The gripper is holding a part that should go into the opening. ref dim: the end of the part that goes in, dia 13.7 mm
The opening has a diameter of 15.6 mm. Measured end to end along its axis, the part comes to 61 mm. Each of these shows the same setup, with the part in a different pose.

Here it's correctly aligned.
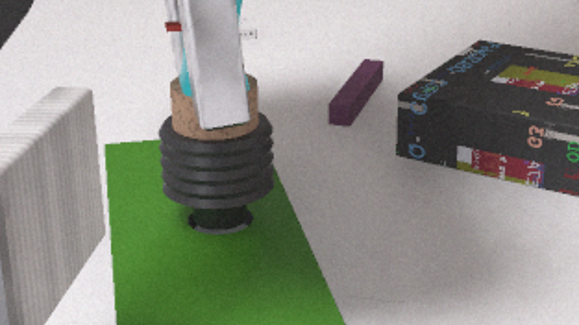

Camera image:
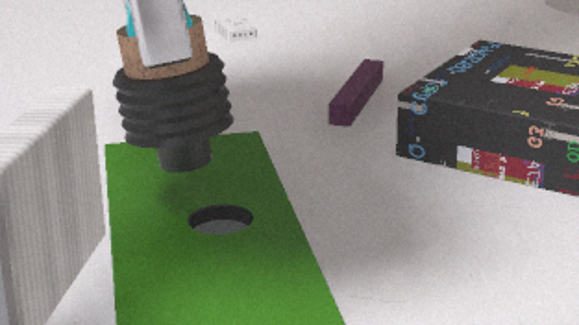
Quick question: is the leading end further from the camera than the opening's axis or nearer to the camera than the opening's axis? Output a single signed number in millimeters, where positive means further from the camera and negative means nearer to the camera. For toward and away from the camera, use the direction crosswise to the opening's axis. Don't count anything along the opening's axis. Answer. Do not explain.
9.4

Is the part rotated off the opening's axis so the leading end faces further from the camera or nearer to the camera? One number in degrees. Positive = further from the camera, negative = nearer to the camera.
-3

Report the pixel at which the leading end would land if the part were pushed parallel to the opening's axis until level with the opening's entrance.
[189, 204]

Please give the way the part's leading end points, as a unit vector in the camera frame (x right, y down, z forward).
[0.12, 0.92, 0.37]

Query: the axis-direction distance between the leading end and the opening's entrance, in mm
12.0

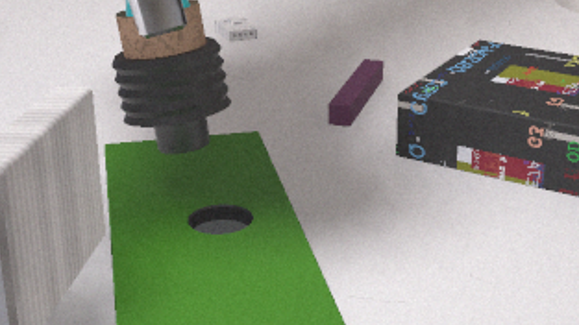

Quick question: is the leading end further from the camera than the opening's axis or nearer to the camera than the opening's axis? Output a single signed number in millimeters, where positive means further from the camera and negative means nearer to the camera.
14.6

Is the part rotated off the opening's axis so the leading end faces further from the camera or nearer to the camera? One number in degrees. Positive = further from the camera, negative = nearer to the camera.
-7

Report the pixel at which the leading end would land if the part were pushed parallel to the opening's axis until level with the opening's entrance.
[187, 195]

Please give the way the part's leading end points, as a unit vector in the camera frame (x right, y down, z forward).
[0.13, 0.94, 0.32]

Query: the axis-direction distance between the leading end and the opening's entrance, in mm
14.5

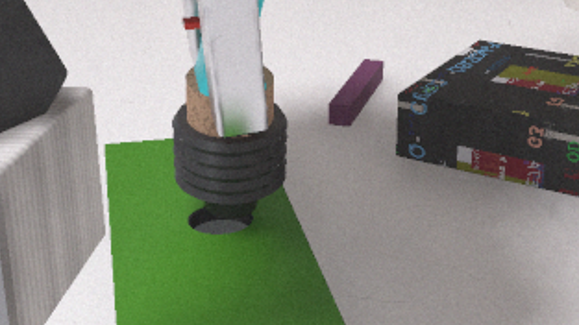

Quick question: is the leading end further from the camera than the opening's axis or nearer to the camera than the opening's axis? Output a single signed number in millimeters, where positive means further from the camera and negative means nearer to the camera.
2.4

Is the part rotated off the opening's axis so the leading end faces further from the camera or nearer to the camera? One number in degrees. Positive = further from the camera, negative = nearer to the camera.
9

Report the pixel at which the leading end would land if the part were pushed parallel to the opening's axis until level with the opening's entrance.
[231, 214]

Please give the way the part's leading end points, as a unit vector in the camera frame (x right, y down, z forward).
[-0.06, 0.84, 0.54]

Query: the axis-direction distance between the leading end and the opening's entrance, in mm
2.9

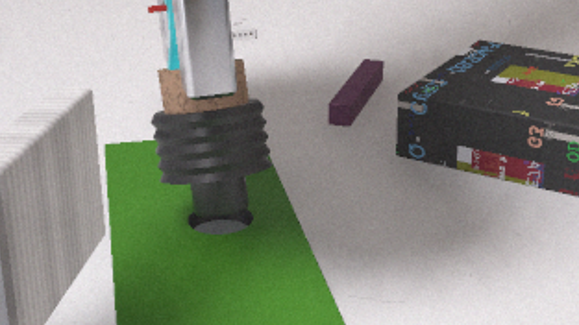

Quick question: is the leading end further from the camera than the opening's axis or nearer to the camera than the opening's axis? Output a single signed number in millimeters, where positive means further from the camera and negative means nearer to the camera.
-4.5

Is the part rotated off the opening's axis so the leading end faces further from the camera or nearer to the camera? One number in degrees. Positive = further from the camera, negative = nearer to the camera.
-16

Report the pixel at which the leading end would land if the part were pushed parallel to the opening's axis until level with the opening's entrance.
[223, 226]

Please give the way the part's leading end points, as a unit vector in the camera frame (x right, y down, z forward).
[0.12, 0.98, 0.16]

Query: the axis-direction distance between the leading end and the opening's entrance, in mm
4.7

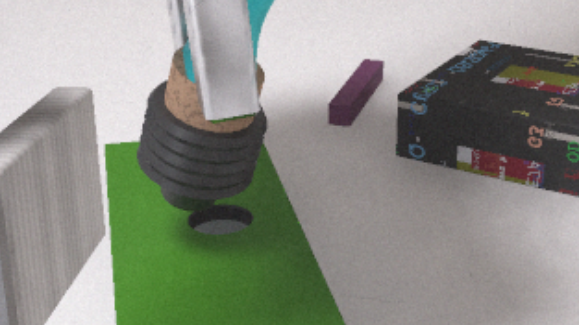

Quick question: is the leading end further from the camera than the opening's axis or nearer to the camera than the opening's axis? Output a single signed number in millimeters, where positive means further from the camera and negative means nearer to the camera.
-7.0

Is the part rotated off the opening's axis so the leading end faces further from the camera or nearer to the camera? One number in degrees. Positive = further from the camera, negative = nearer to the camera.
12

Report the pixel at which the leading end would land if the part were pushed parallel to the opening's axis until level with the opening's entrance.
[190, 233]

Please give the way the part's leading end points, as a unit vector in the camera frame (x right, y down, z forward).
[-0.28, 0.79, 0.54]

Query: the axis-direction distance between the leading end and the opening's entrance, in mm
10.8

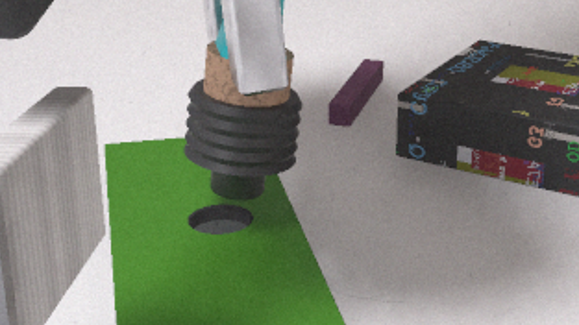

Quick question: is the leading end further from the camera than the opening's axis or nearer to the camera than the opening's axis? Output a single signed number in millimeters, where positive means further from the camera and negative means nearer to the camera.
0.7

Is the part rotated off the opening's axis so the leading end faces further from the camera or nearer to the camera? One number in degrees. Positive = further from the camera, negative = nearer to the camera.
-1

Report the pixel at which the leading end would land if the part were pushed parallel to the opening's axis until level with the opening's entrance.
[237, 216]

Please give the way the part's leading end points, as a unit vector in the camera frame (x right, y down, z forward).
[-0.13, 0.92, 0.37]

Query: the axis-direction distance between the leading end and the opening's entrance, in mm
7.8
